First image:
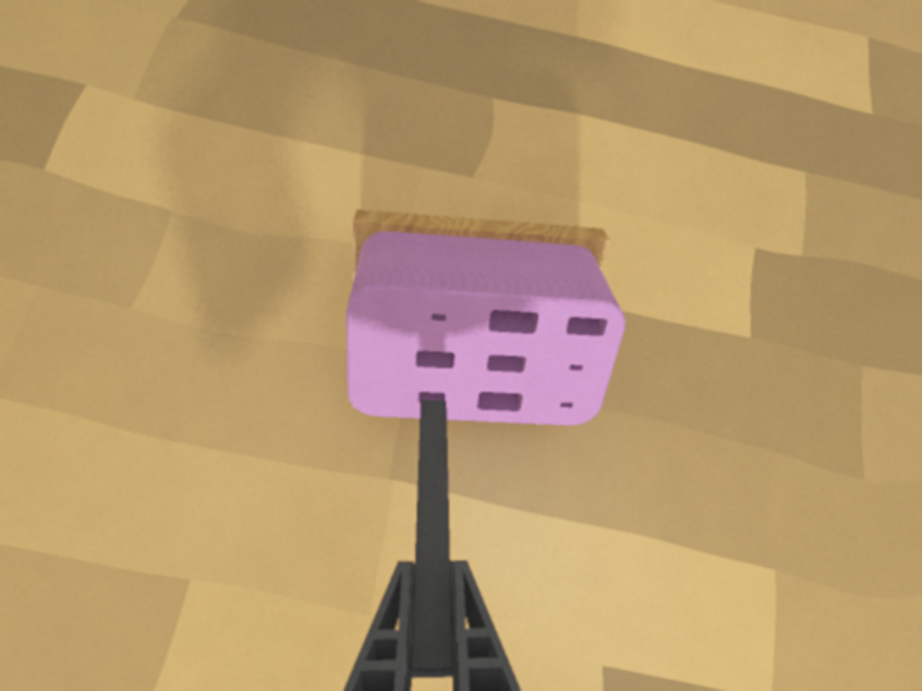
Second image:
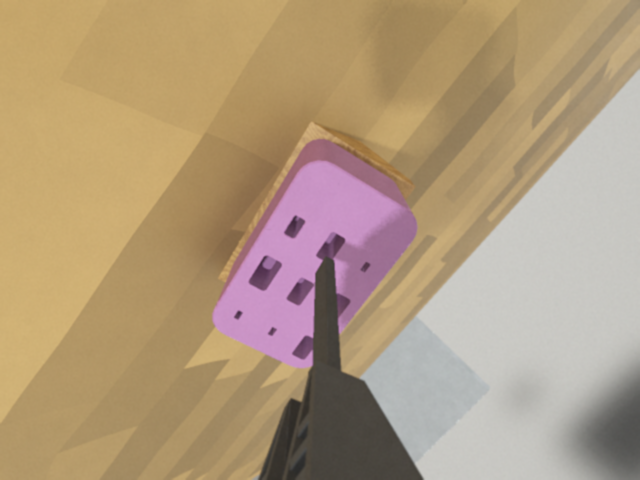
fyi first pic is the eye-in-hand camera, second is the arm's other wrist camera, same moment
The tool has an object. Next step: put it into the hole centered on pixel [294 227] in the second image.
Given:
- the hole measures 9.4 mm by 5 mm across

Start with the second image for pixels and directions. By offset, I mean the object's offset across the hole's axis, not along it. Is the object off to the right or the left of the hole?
It's off to the right.
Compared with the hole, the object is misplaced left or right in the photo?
Right
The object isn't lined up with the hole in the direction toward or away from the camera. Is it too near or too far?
Too far
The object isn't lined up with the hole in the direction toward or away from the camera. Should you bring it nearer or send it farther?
Nearer
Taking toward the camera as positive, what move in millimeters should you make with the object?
6.0 mm
